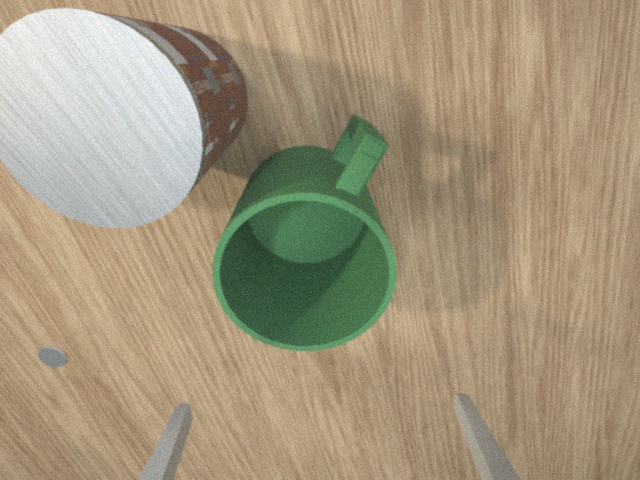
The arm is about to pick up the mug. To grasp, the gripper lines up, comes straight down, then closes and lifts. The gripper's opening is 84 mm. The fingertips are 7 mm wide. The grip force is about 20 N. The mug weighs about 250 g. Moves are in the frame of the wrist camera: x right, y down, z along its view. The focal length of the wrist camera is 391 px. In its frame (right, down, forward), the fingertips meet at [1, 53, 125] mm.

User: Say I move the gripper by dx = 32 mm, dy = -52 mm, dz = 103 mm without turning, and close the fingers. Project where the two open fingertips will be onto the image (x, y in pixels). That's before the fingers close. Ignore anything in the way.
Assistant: [304, 243] and [448, 238]

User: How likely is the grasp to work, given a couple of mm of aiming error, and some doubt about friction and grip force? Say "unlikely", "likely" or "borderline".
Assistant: likely

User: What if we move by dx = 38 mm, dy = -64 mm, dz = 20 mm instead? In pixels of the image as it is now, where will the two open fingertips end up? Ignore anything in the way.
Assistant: [312, 212] and [539, 204]

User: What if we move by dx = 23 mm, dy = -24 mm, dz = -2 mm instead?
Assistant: [262, 335] and [528, 326]

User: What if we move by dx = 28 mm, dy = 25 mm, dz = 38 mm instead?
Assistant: [289, 430] and [490, 423]

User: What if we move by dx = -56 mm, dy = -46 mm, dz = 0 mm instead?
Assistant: [15, 263] and [279, 254]
